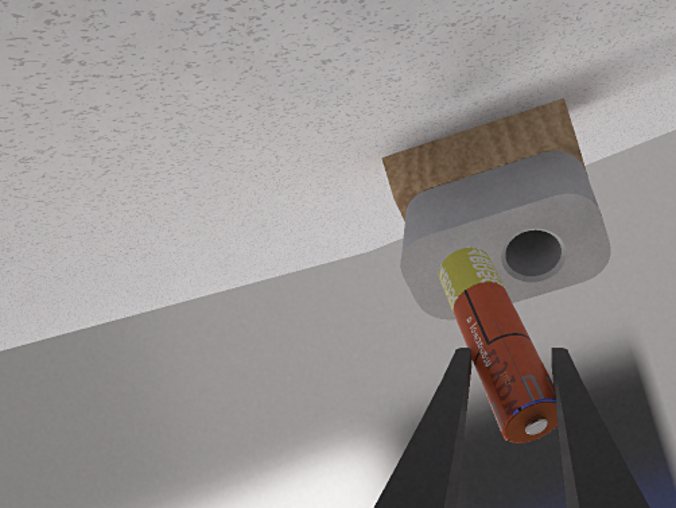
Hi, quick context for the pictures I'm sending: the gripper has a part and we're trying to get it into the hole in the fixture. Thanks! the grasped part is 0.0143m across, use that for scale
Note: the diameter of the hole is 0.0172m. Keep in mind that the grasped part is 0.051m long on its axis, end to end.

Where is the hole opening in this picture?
(533, 256)

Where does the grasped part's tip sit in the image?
(464, 267)

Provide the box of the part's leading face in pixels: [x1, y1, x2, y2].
[438, 246, 489, 287]

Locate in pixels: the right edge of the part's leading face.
(489, 259)

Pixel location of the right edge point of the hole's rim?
(562, 253)

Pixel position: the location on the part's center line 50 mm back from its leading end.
(534, 422)

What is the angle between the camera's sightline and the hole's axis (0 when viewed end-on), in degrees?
36°

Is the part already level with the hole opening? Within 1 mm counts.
No

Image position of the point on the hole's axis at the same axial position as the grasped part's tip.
(541, 297)

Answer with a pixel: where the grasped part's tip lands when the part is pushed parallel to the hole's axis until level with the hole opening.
(463, 226)

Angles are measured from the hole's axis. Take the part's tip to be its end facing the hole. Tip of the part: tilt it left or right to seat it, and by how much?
Right by 15°

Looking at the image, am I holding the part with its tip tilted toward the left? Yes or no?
Yes

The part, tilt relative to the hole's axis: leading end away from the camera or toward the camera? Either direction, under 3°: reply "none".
Toward

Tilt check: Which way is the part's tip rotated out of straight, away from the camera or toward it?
The tip is rotated 8° toward the camera.

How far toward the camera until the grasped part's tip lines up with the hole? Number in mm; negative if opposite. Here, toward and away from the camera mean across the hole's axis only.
-13.4

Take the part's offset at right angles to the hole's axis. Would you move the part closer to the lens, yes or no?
No

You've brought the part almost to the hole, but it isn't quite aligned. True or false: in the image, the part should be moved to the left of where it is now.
False
